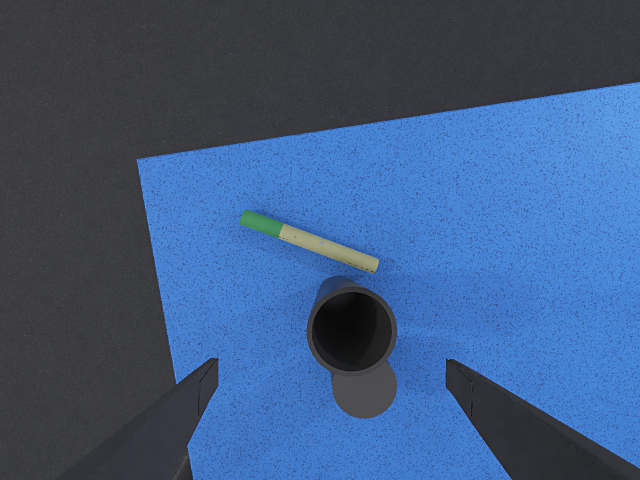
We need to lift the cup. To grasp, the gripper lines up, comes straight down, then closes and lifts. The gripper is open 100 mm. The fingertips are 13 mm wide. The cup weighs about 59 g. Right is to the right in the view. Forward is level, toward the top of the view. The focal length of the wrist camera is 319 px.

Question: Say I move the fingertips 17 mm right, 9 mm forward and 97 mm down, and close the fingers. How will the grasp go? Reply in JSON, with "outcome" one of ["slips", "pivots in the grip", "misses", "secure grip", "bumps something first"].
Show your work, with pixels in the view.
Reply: Open fingertips: (279, 301) and (413, 302)
Their height above the table: 89 mm
Way in: clear.
The fingers overlap it by 26 mm from their tips.
Width at the pads: 56 mm
Once gripped, the pads press on it about 10° from head-on.
Weight: about 59 g
Center of mass: (343, 310), 14 mm horizontally from the middle of where it's gripped
The pads can hold that.
Answer: {"outcome": "secure grip"}
